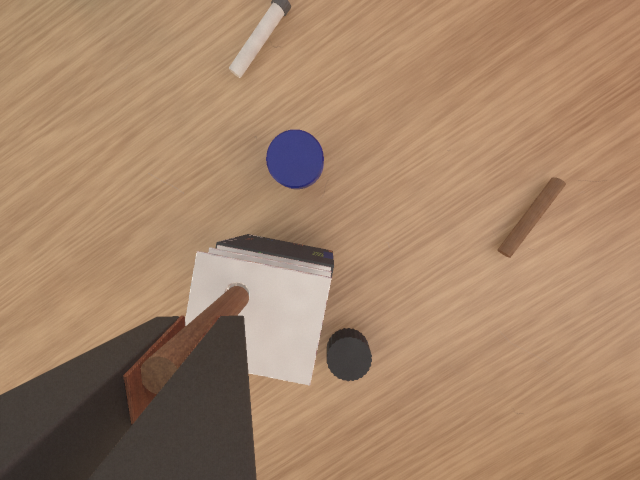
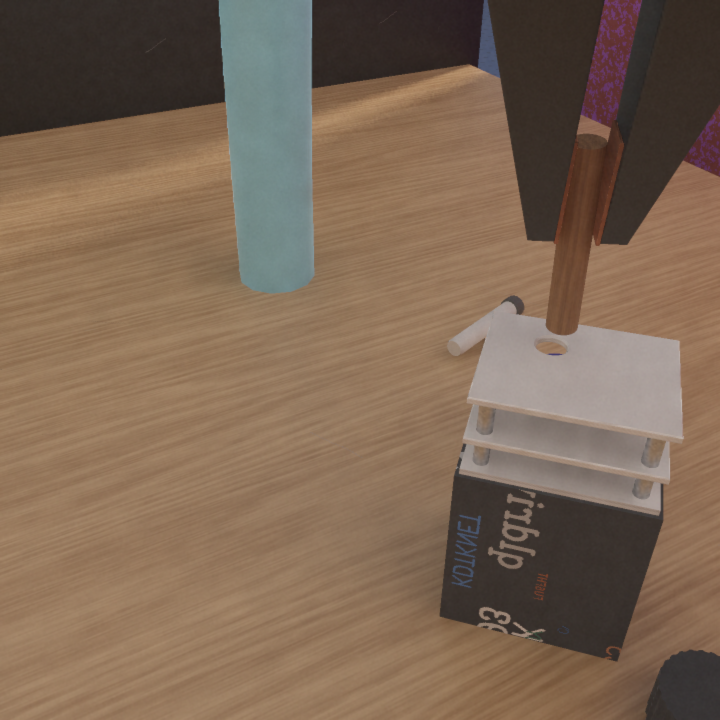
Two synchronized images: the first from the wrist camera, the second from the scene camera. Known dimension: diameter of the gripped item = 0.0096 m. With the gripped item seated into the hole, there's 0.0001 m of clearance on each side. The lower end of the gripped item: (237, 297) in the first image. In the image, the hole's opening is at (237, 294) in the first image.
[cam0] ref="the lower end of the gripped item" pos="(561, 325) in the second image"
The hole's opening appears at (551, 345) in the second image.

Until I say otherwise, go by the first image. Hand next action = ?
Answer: Tilt the gripped item's tail end 2.4° to the right and 3.8° toward the top of the picture, pivoting on its leading end. Move the gripped item 2.0 mm to the left and 0.5 mm toward the bottom of the picture. Then guide it straight in.
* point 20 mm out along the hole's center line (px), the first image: (222, 307)
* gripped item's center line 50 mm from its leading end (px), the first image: (179, 355)
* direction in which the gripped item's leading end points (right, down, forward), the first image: [0.07, -0.14, 0.99]
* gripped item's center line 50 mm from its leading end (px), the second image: (583, 176)
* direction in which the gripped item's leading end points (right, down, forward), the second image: [0.04, 0.78, 0.63]
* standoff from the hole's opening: 7.0 mm
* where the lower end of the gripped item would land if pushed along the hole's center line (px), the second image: (558, 344)
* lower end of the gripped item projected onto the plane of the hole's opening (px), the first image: (241, 293)
